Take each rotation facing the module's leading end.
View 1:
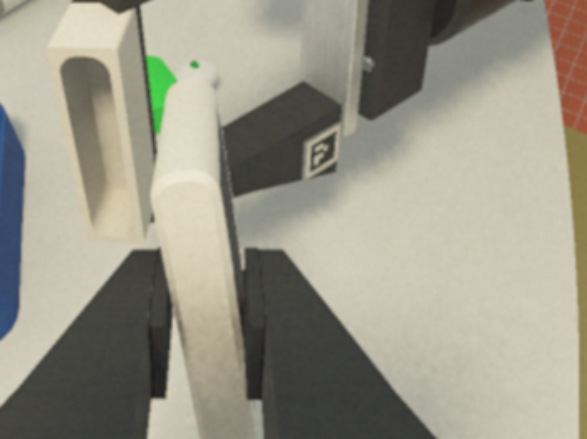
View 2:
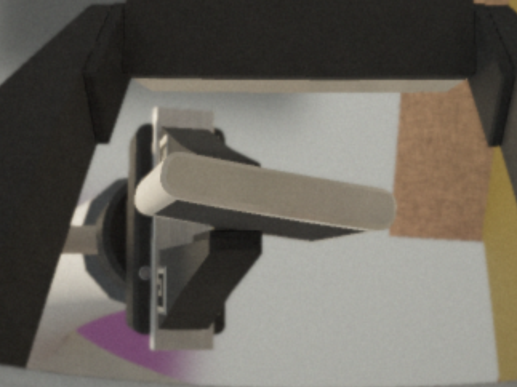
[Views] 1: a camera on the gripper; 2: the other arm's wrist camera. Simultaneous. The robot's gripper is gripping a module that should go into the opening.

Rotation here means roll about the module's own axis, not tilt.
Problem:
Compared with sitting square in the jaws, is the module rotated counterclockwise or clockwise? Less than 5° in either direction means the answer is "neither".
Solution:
clockwise
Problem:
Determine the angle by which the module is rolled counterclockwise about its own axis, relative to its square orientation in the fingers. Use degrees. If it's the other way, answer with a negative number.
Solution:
-9
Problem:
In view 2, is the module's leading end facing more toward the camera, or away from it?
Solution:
toward
